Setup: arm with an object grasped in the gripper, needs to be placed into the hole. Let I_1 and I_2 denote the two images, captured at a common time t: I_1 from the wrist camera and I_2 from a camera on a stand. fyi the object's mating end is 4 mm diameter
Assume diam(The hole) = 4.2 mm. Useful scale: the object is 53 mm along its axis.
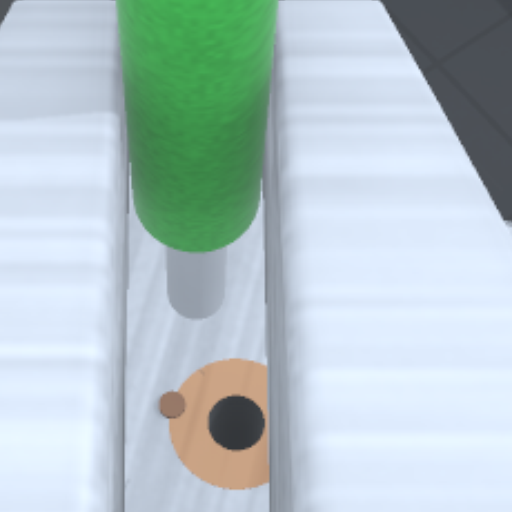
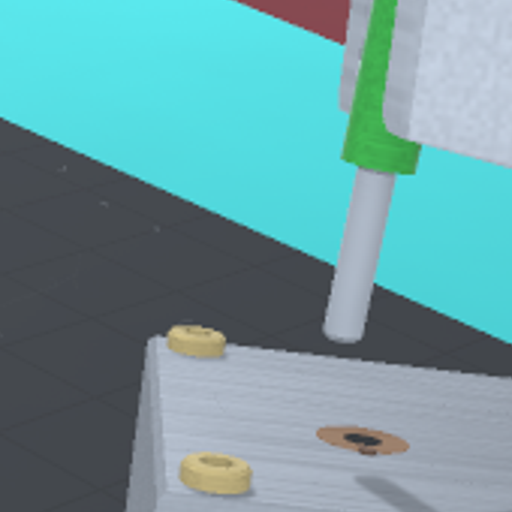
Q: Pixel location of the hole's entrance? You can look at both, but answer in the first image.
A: (236, 422)
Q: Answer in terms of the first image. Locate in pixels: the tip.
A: (196, 294)
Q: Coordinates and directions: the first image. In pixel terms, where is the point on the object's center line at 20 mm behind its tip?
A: (196, 179)
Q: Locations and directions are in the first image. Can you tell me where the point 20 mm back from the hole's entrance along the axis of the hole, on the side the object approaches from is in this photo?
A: (245, 319)
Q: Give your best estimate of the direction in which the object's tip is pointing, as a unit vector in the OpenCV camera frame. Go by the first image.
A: [0.01, 0.46, 0.89]
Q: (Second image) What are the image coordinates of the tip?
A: (341, 339)
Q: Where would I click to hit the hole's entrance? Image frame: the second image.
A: (362, 439)
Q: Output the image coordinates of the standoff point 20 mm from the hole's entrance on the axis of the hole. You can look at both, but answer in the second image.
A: (391, 253)
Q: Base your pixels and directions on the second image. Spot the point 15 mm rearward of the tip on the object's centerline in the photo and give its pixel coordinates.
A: (371, 195)
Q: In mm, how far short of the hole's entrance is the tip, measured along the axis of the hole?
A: 11 mm
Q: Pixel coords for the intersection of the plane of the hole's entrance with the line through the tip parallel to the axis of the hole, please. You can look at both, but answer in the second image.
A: (324, 446)
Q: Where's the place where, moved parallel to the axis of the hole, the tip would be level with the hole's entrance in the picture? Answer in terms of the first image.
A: (195, 354)
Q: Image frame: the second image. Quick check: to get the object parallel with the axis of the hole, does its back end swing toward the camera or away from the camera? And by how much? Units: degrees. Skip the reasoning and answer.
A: 1° toward
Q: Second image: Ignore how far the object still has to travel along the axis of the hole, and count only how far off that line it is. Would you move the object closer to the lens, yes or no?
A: No
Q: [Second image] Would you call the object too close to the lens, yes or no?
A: Yes
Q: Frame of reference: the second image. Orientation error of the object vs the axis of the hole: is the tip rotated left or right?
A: left
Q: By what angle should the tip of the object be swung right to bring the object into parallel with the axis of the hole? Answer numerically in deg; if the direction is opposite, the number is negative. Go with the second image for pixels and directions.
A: 3
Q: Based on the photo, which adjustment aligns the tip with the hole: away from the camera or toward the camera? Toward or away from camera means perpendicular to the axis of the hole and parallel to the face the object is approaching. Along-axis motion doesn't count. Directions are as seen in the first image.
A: toward
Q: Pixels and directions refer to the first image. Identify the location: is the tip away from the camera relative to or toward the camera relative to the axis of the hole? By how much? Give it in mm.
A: 5 mm away
